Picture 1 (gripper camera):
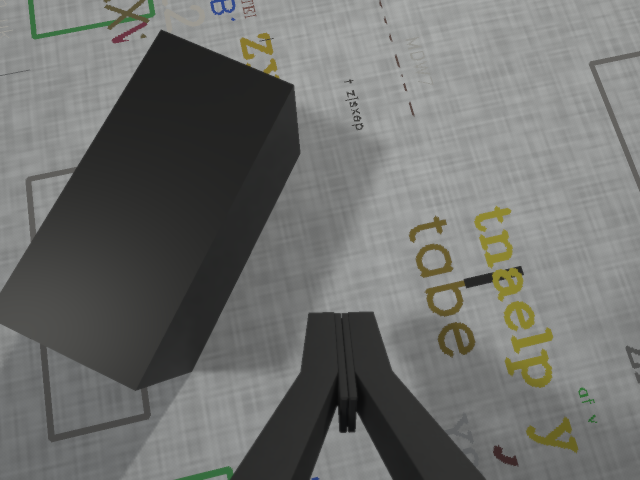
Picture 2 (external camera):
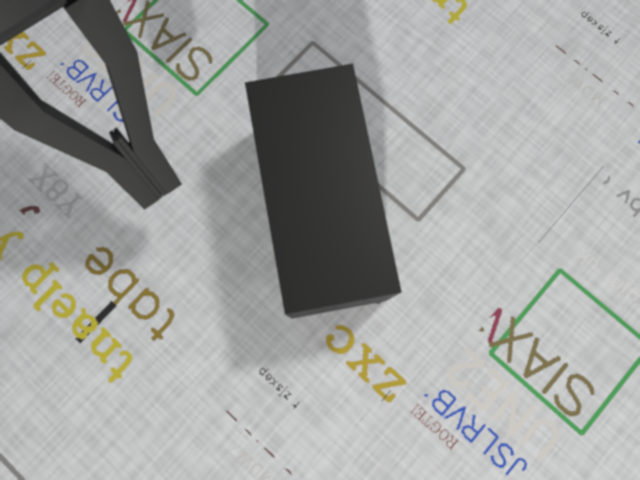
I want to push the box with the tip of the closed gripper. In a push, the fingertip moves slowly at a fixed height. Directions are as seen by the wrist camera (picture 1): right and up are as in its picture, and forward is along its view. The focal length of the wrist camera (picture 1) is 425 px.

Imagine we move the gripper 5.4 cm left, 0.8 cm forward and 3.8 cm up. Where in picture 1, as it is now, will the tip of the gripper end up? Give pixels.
[184, 214]

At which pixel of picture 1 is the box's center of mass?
[178, 216]

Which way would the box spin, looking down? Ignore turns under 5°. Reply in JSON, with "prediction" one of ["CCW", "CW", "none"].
{"prediction": "none"}
